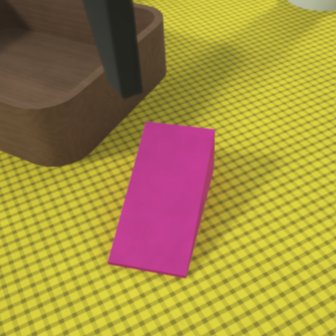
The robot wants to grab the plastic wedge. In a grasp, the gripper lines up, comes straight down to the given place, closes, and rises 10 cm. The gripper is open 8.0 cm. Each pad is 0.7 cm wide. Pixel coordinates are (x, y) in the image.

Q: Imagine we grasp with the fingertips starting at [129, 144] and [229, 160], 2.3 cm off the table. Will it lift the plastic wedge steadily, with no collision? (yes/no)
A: yes
